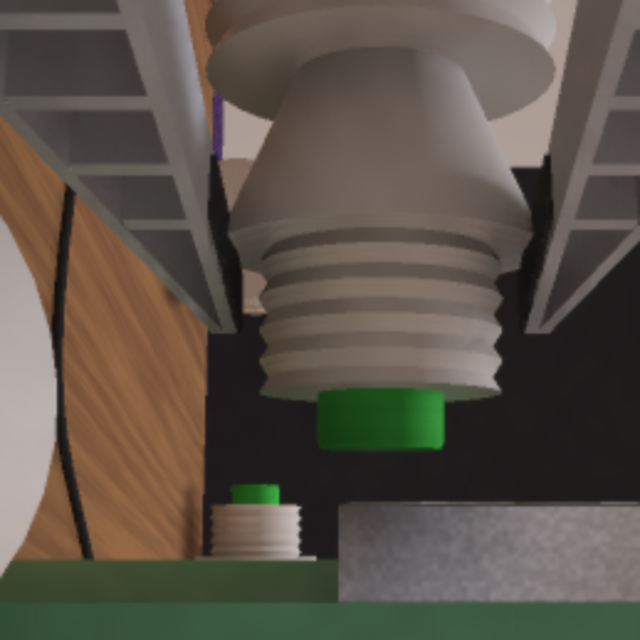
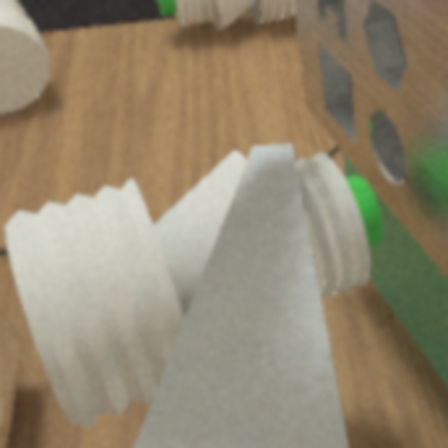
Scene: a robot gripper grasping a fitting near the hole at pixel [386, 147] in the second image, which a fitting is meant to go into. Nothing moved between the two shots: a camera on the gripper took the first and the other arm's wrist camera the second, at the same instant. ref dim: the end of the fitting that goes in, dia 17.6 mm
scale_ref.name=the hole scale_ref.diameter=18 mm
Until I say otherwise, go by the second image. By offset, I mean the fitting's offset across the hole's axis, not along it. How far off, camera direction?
6 mm too far from the camera.
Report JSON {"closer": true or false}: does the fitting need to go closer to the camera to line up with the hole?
{"closer": true}
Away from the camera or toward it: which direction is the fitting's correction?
Toward the camera.
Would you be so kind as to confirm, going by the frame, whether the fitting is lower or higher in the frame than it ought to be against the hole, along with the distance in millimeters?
Lower, 13 mm
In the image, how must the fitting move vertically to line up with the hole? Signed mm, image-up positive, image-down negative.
+13 mm
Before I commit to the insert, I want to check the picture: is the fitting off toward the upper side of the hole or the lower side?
It's off toward the lower side in the picture.
